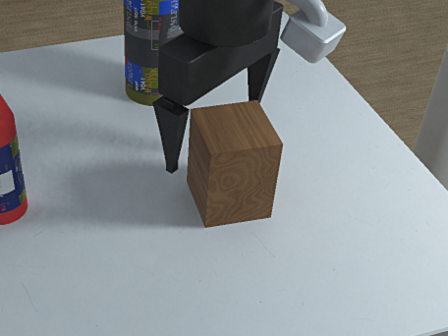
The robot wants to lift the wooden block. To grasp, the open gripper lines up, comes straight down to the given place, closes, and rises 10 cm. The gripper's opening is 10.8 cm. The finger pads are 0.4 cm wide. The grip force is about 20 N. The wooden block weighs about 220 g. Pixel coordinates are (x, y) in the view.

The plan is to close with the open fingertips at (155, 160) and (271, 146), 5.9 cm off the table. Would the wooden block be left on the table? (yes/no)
no
